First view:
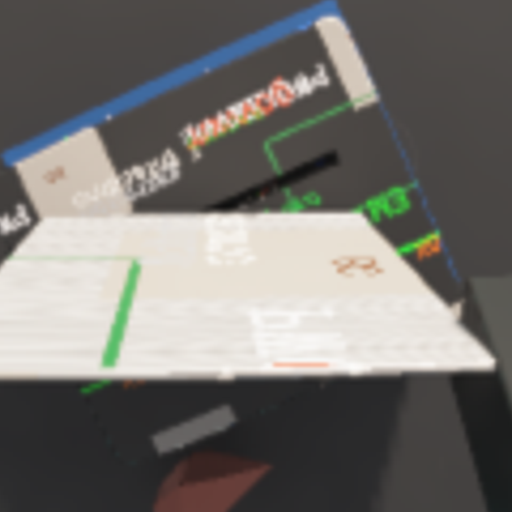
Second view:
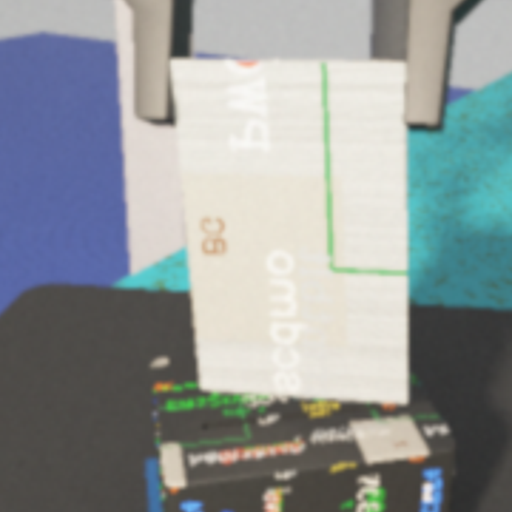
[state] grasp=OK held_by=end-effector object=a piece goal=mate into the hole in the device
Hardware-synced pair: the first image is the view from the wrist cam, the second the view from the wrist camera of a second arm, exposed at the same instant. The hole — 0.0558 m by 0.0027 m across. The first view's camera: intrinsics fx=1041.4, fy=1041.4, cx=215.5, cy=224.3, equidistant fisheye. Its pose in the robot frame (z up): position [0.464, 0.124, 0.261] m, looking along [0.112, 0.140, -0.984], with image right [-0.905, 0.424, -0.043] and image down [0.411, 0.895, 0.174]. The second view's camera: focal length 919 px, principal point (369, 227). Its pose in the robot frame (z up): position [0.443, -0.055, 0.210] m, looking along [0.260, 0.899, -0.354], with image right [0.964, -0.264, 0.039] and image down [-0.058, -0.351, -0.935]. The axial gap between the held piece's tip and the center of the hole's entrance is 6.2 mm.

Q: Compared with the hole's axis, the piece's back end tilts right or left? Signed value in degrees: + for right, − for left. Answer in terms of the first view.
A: 3.4
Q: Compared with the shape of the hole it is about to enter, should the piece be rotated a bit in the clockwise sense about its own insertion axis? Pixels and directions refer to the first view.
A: No
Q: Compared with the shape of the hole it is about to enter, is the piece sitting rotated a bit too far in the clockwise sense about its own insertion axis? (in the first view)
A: Yes
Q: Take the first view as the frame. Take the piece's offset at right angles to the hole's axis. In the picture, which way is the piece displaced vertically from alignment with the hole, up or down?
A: Up
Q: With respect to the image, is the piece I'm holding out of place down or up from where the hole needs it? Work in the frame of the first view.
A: up
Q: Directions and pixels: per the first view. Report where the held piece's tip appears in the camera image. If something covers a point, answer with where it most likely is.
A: (201, 217)
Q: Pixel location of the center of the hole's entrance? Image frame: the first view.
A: (194, 221)
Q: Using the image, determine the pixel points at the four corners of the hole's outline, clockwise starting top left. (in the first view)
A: (52, 278), (334, 149), (341, 163), (59, 291)
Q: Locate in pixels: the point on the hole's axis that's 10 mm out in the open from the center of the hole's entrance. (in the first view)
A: (190, 231)
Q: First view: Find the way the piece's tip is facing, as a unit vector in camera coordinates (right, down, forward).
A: [-0.02, -0.17, 0.99]
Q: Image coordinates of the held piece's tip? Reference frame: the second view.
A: (302, 396)
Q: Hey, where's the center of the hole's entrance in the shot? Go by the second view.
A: (310, 414)
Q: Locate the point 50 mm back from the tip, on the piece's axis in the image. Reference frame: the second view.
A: (293, 212)
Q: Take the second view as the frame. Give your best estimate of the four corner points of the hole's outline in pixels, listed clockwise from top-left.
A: (201, 423), (411, 399), (414, 405), (202, 429)
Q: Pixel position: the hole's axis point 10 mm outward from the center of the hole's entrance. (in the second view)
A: (311, 380)
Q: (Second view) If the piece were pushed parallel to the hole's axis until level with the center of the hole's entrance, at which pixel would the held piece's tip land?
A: (302, 416)
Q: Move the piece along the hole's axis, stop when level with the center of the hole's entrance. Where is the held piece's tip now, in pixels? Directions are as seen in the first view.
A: (203, 211)
